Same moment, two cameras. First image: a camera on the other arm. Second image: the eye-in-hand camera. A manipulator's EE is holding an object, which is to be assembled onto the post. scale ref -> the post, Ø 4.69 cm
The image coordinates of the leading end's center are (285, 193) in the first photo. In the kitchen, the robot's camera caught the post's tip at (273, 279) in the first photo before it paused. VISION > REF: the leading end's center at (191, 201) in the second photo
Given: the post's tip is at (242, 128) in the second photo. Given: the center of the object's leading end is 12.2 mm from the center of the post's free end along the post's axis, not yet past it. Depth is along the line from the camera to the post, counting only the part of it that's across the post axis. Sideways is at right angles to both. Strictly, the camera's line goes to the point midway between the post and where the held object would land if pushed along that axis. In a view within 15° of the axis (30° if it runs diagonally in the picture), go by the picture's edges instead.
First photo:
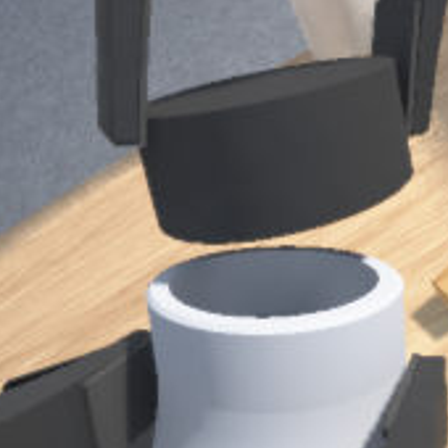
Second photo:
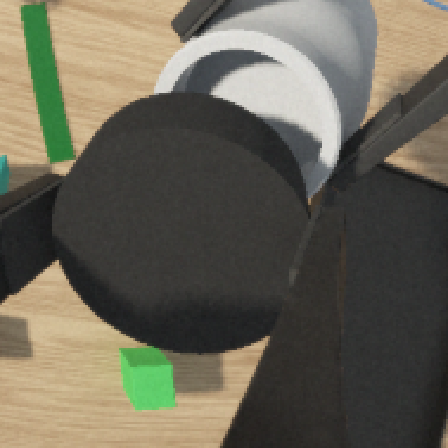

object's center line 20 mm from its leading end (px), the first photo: (263, 95)
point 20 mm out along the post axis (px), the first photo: (266, 169)
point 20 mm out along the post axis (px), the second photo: (220, 160)
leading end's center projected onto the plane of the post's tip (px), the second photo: (206, 180)
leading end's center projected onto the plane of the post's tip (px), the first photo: (288, 252)
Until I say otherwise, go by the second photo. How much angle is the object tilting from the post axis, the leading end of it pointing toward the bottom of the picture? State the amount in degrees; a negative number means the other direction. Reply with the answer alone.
-1
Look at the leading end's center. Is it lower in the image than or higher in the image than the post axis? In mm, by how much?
lower, 14.0 mm
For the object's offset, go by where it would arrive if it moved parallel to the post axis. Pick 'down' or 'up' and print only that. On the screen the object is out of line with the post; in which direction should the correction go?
up
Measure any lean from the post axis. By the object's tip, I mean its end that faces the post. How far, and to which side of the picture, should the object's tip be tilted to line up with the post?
11° to the right
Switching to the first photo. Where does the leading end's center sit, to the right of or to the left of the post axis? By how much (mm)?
right, 3.3 mm
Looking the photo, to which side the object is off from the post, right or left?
Right
